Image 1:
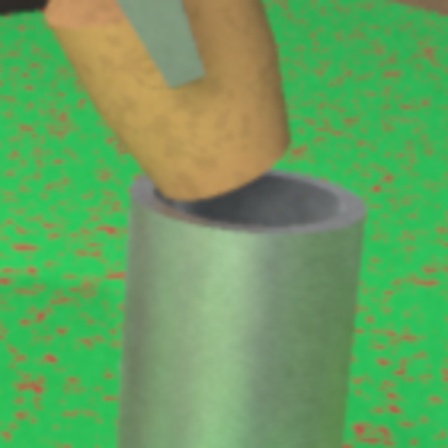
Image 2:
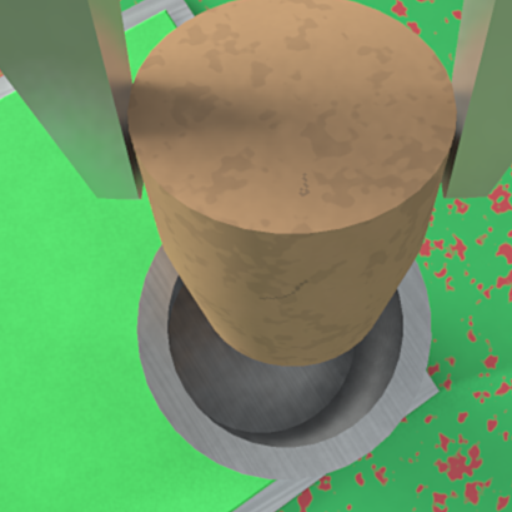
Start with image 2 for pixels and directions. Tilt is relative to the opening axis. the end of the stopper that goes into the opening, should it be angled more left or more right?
left

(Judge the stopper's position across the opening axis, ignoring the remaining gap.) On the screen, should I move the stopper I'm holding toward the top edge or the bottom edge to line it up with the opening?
bottom

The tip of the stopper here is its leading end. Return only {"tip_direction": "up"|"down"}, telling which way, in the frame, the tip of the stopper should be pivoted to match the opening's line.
{"tip_direction": "up"}

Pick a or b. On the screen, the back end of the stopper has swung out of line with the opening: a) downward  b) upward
b

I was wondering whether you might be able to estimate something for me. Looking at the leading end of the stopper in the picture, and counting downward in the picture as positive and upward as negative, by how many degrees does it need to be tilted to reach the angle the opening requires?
-27°
